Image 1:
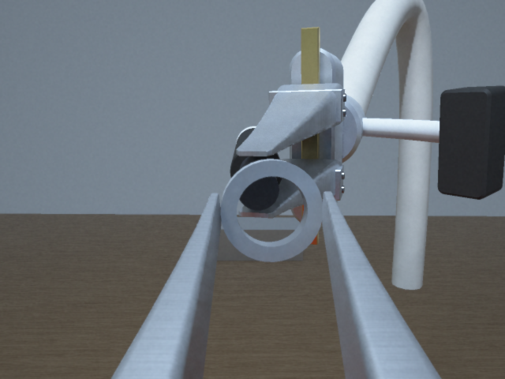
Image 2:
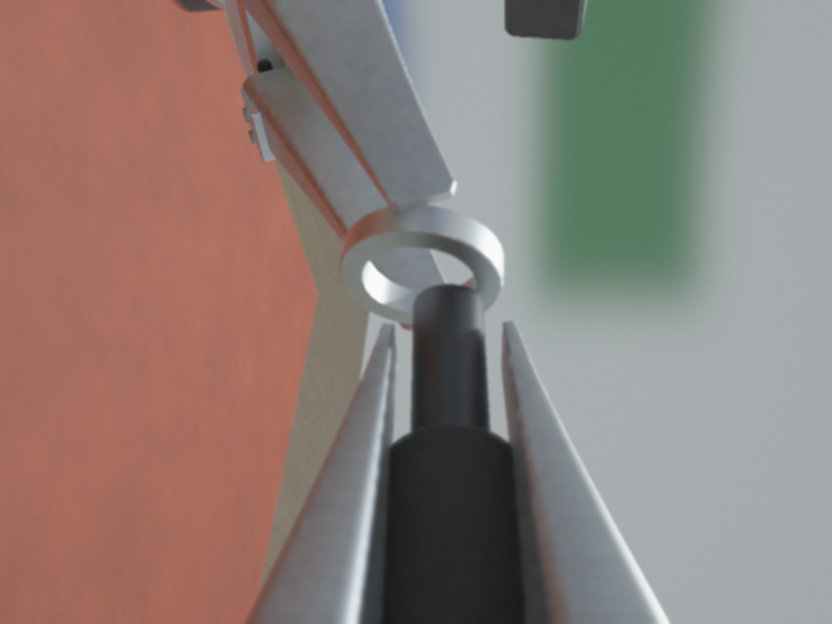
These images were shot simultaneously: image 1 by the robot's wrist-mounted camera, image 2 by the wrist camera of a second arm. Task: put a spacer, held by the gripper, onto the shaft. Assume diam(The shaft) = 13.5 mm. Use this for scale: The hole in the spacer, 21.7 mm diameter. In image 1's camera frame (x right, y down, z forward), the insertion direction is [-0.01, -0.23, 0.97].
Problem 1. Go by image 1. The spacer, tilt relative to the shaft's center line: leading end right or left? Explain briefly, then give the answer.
Leading end at (270, 208)
10 mm back along its center line: (274, 214)
If it were straight, that would be at (271, 217)
The difference has a component of 2.7 px right
At about 3.42 px/mm, that's 2.7 / 3.42 = 0.8 mm
Its tail end leans asin(0.8 / 10) = 5° that way, so its leading end points left
So: left
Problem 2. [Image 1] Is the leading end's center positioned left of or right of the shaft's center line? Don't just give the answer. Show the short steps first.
Leading end at (270, 208), shaft at (258, 190)
Gap along the axis ≈ 3.0 mm
Pushed straight on, it lands at (269, 206)
Its miss has a component of 11.6 px right
Scale that way ≈ 3.11 px/mm
Offset = 11.6 / 3.11 = 3.7 mm
So: right
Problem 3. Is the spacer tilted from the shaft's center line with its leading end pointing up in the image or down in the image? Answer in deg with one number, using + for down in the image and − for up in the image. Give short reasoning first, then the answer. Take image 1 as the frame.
Leading end at (270, 208)
10 mm back along its center line: (274, 214)
If it were straight, that would be at (271, 217)
The difference has a component of 3.3 px up in the image
At about 3.28 px/mm, that's 3.3 / 3.28 = 1.0 mm
Its tail end leans asin(1.0 / 10) = 6° that way, so its leading end points down in the image
So: 6
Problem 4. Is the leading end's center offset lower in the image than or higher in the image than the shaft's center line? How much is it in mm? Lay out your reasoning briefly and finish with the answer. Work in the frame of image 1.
Leading end at (270, 208), shaft at (258, 190)
Gap along the axis ≈ 3.0 mm
Pushed straight on, it lands at (269, 206)
Its miss has a component of 15.8 px down in the image
Scale that way ≈ 3.02 px/mm
Offset = 15.8 / 3.02 = 5.2 mm
So: lower, 5.2 mm
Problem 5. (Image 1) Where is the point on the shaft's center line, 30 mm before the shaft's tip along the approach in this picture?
(260, 217)
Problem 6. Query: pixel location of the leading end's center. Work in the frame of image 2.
(419, 283)
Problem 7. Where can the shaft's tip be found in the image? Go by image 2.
(448, 306)
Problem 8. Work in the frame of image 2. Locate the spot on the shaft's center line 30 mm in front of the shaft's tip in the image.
(446, 198)
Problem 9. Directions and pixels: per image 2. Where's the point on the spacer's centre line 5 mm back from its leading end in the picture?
(422, 262)
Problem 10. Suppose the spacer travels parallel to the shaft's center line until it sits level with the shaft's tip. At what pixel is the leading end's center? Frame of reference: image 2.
(419, 295)
